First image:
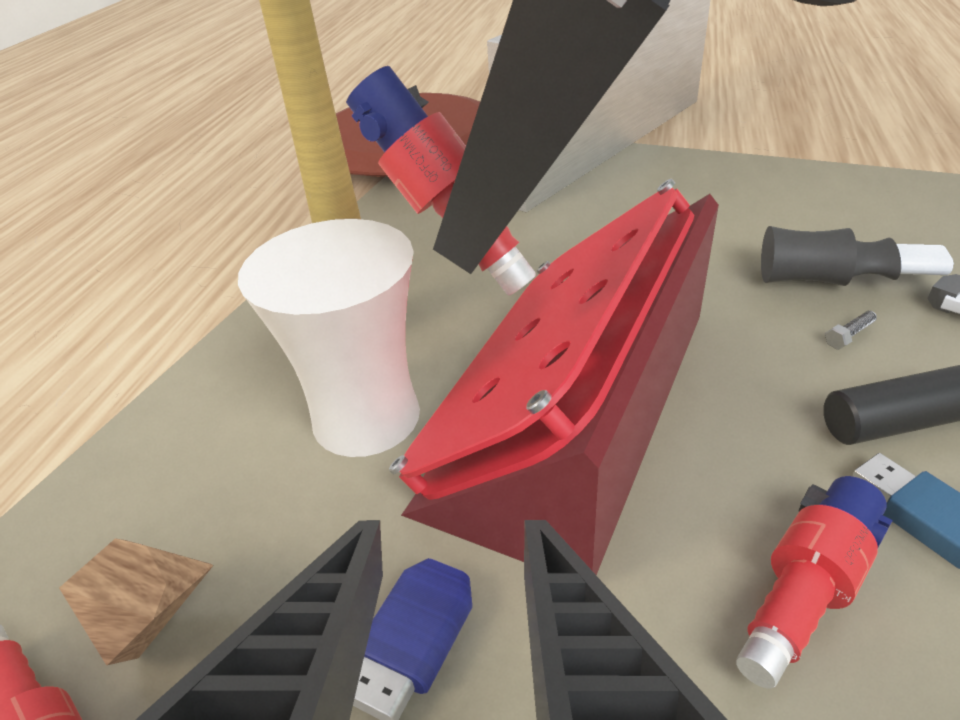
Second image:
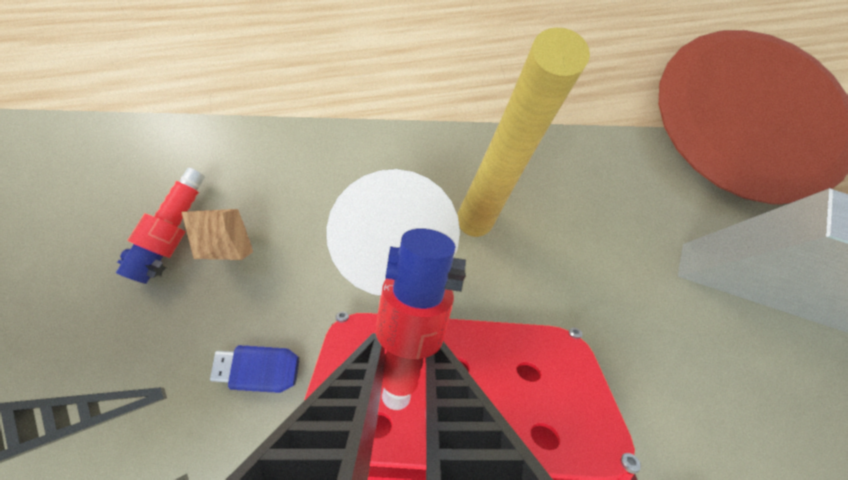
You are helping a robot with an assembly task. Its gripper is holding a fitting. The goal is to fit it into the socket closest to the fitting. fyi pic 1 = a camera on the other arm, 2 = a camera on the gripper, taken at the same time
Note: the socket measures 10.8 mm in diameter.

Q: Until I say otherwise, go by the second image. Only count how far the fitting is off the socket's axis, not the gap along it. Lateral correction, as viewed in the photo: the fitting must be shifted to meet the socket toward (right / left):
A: Left
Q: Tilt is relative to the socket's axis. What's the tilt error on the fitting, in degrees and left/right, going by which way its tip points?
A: 5.7° left
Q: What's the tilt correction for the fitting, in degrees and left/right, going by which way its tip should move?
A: 5.7° right
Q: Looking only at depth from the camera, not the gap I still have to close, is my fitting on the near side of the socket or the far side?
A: It's on the near side.
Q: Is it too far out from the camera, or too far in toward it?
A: Too far in toward the camera, 3 mm.
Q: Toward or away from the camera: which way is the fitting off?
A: Toward the camera
